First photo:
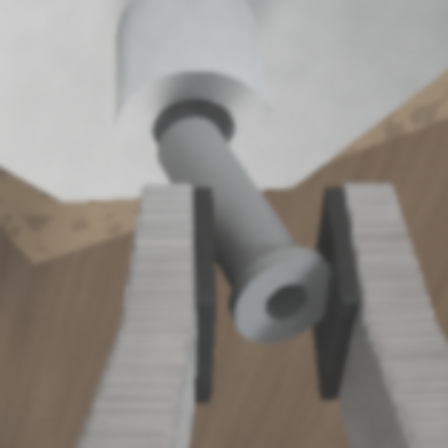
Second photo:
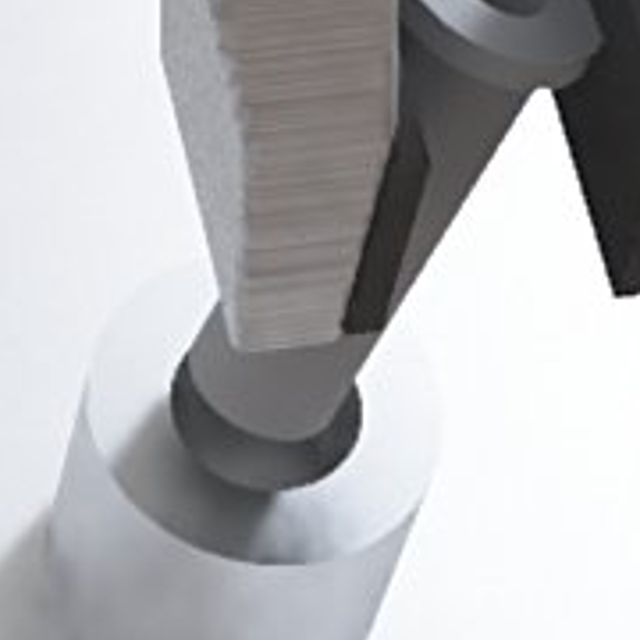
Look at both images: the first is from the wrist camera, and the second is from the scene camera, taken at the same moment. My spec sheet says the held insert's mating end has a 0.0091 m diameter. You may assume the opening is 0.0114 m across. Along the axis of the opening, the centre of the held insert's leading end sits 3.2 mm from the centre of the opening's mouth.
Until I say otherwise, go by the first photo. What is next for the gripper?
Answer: Swing the held insert's tail end 17.3° left and 8.7° farther from the camera, pivoting on its leading end. Shift the held insert 0.8 mm right. Then slide it straight in.
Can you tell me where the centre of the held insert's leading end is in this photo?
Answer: [188, 146]
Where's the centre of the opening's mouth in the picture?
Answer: [193, 129]
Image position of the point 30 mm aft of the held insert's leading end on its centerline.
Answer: [277, 287]
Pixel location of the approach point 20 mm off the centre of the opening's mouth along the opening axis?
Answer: [202, 241]
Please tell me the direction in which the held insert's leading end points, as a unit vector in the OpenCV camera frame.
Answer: [-0.32, -0.50, 0.80]
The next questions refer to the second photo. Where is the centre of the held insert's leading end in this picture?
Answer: [262, 379]
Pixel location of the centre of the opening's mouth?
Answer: [266, 404]
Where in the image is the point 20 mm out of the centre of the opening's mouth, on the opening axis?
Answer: [327, 222]
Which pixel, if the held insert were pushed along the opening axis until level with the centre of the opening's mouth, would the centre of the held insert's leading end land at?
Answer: [253, 407]
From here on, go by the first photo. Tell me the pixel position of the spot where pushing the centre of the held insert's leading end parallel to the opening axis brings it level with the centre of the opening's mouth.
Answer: [187, 130]
